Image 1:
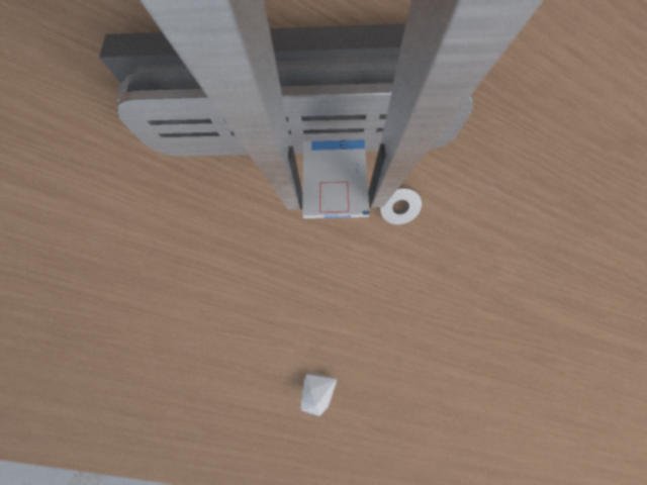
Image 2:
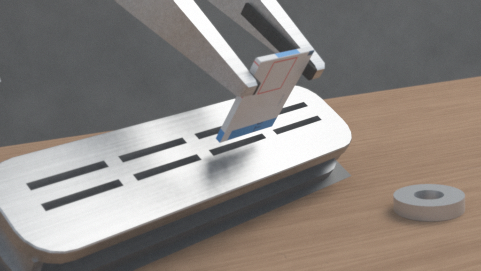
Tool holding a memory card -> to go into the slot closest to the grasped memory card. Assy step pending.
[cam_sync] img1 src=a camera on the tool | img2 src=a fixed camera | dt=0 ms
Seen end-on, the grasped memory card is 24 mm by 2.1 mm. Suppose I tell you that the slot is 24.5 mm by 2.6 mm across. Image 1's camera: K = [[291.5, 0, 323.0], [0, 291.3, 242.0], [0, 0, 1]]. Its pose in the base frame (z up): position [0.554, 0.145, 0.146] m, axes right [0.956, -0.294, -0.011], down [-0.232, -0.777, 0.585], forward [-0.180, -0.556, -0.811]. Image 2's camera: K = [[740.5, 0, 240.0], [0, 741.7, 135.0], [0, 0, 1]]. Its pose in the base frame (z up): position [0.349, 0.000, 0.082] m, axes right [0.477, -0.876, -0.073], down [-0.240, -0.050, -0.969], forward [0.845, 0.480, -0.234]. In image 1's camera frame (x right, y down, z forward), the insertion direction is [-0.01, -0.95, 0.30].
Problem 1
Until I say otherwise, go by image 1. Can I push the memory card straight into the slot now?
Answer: Yes. It's lined up and straight, so guide it straight in.
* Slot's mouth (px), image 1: (333, 131)
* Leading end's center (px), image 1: (333, 141)
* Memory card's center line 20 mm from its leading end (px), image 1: (335, 187)
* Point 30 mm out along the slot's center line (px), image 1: (335, 199)
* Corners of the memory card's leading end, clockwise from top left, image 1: (303, 140), (364, 139), (364, 142), (303, 144)
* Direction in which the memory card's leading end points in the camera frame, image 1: [-0.01, -0.95, 0.30]
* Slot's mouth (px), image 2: (238, 144)
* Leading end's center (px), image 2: (244, 132)
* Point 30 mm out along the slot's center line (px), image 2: (276, 72)
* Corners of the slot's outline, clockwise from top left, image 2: (208, 150), (262, 132), (267, 138), (213, 155)
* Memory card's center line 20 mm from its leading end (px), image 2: (270, 84)
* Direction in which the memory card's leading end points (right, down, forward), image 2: [-0.37, 0.71, 0.60]
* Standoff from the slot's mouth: 5.0 mm
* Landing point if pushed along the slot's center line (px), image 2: (238, 144)
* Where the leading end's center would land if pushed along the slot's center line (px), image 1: (333, 131)
